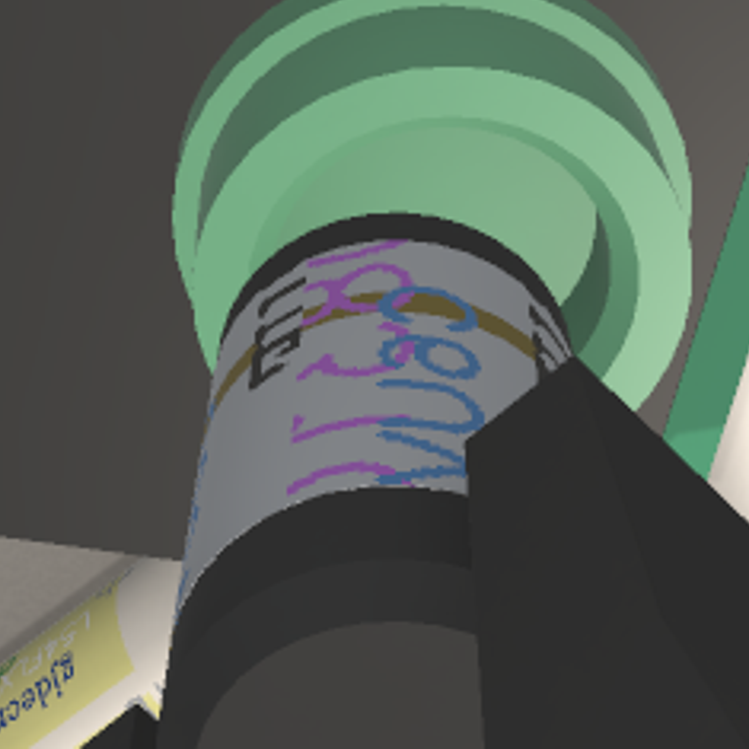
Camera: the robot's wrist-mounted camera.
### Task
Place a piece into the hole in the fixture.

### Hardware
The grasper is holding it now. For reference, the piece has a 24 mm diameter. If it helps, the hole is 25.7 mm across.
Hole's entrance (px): (443, 291)
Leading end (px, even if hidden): (395, 354)
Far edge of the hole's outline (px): (459, 433)
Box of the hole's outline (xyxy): [271, 139, 613, 434]
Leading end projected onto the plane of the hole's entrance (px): (387, 263)
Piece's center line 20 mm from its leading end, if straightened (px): (413, 555)
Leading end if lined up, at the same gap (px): (456, 384)

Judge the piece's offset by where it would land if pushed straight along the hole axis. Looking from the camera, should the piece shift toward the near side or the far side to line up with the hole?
Far side

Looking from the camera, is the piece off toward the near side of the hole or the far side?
Near side

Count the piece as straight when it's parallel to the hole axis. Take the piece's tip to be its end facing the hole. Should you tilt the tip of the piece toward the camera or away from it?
toward

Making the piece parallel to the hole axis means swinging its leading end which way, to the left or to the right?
Left

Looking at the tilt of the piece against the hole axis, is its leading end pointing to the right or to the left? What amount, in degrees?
3° right
